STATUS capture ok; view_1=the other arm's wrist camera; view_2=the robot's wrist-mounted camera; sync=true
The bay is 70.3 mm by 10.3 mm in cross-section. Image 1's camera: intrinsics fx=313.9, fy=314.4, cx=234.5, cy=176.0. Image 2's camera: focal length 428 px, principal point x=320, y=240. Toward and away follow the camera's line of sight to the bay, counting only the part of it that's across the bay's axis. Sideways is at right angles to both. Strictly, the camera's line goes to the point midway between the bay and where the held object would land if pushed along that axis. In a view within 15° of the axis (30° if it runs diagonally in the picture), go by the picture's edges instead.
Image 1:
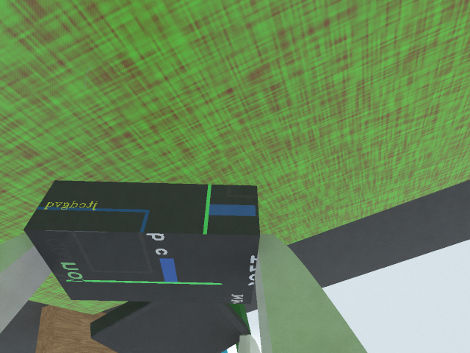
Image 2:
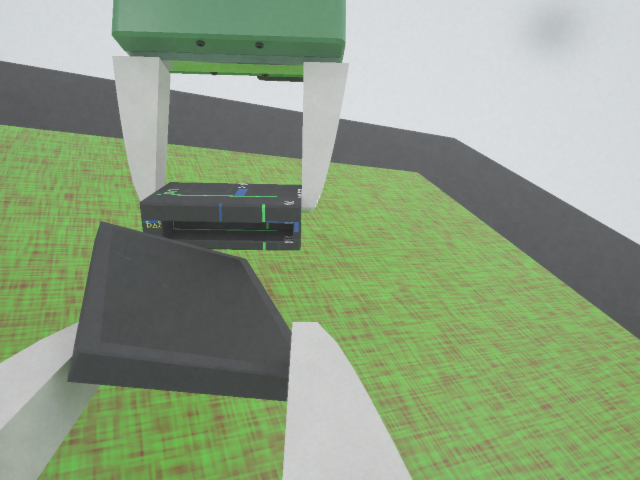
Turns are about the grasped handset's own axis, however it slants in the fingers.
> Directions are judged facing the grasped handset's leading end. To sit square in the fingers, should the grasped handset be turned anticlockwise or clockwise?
Clockwise

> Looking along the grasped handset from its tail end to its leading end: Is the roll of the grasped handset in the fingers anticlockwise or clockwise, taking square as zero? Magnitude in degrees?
Clockwise, 23°
